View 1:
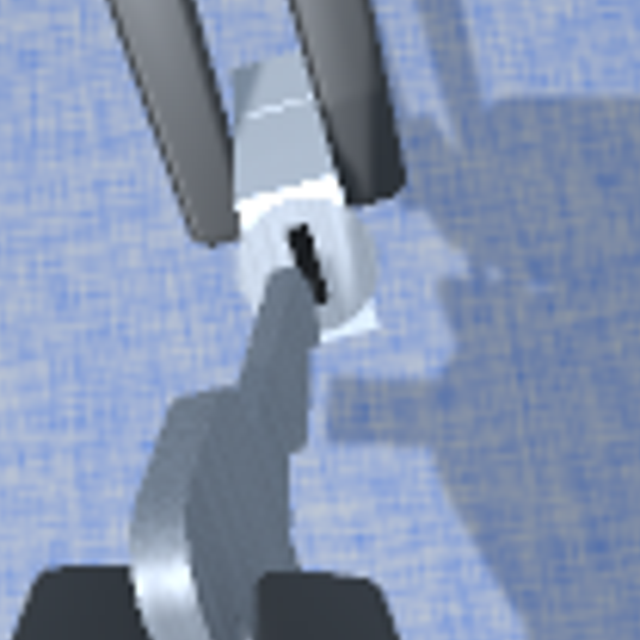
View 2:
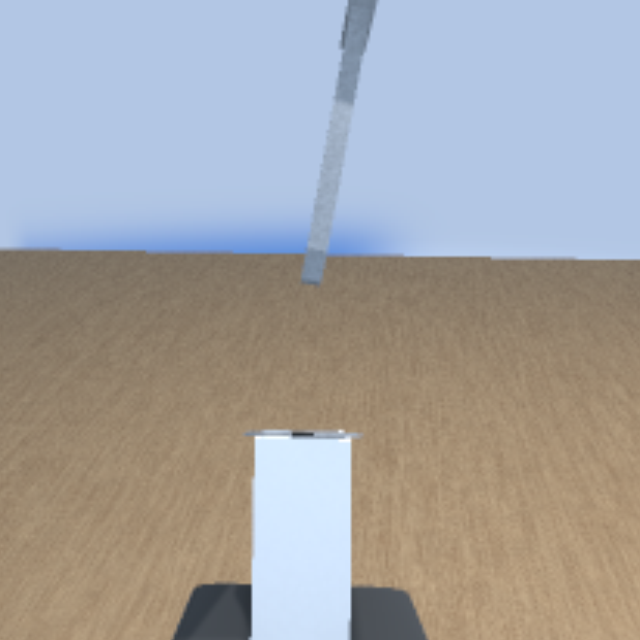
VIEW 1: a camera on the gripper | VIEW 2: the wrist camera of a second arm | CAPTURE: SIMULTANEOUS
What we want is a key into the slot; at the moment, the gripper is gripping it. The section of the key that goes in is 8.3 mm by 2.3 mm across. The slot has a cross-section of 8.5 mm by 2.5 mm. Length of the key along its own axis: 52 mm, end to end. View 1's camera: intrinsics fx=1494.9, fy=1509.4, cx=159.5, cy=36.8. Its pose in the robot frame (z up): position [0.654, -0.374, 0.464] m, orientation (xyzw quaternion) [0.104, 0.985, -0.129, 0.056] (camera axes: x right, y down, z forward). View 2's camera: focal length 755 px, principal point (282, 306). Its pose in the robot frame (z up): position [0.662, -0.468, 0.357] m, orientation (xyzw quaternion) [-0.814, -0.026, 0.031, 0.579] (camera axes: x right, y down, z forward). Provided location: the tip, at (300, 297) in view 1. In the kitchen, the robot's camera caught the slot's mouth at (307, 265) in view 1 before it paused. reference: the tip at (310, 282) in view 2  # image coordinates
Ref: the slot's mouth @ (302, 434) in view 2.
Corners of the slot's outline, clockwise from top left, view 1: (284, 229), (308, 222), (330, 301), (306, 308)
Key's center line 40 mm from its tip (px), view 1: (236, 569)
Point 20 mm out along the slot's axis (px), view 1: (320, 343)
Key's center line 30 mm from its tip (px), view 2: (354, 41)
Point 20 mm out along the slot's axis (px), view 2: (305, 266)
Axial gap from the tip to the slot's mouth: 17.6 mm
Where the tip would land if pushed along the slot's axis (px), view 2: (308, 436)
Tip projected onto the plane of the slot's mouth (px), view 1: (291, 233)

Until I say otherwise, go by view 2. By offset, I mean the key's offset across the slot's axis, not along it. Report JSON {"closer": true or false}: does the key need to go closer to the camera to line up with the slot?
{"closer": false}

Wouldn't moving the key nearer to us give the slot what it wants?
No

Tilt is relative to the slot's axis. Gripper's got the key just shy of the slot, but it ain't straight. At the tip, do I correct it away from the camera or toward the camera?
Away

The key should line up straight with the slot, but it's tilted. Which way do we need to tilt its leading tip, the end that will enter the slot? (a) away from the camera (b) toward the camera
a

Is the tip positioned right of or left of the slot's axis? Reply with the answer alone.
Right

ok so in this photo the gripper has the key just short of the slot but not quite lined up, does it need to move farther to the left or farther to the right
farther to the left
